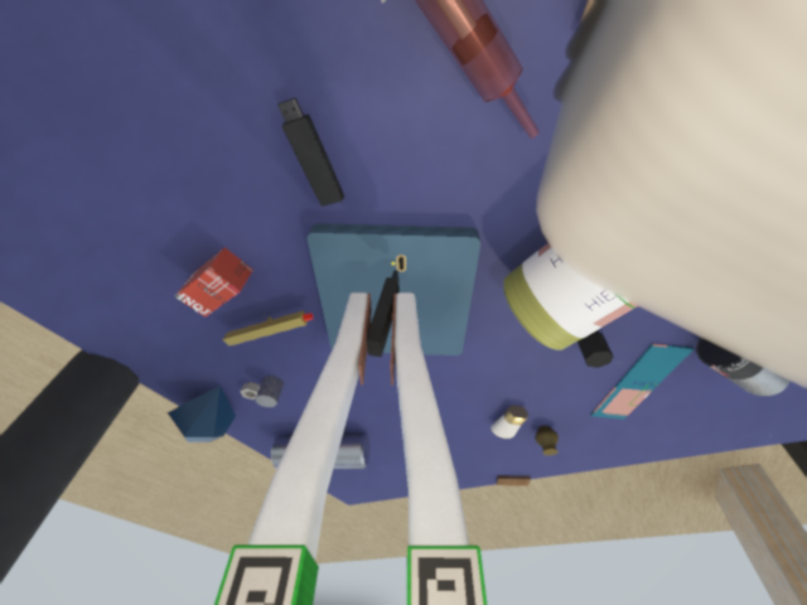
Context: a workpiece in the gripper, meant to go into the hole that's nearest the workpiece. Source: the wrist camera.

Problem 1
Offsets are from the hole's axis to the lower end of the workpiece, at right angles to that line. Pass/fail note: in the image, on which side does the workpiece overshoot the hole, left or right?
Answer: Left
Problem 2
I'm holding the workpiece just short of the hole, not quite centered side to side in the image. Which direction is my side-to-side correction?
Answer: Rightward.
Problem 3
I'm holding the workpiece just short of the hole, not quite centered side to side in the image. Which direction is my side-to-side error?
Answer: Leftward.
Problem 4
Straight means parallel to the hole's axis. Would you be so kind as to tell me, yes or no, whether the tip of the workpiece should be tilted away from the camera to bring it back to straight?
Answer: Yes
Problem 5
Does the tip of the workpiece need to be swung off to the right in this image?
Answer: No.
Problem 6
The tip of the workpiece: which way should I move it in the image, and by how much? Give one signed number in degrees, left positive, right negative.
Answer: 8.1°
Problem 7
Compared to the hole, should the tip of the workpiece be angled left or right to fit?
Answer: Left.
